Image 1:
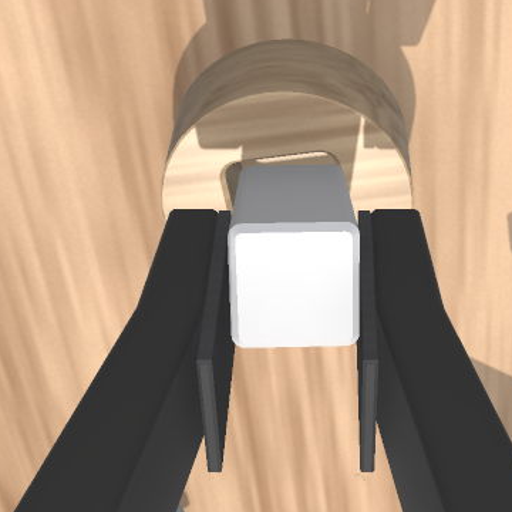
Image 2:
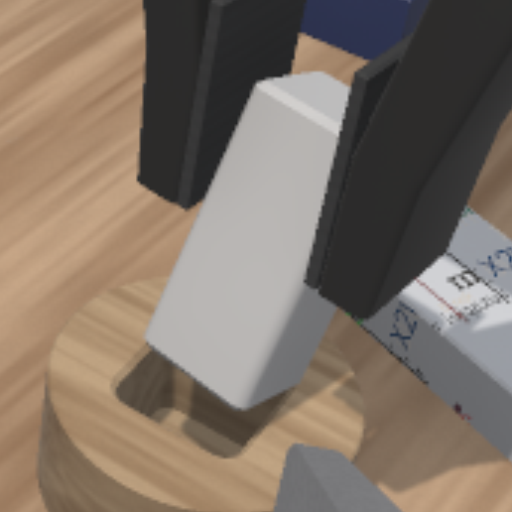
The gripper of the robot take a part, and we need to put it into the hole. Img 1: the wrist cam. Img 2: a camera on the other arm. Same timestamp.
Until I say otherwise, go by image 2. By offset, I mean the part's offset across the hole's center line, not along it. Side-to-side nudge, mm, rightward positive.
-1.7 mm

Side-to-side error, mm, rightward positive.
1.7 mm

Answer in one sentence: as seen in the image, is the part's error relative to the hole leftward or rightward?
Its error is rightward.

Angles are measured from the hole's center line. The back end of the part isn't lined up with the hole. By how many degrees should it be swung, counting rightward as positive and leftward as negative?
-12°

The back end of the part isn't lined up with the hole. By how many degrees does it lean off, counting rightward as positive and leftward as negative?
+12°

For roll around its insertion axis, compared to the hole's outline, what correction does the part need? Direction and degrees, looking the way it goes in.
Counterclockwise 8°

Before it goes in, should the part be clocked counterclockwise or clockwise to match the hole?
counterclockwise

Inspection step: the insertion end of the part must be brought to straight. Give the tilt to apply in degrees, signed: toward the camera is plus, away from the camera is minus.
-17°

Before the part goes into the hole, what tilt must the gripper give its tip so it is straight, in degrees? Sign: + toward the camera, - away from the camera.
-17°

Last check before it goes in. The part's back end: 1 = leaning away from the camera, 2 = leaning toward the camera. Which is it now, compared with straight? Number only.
1
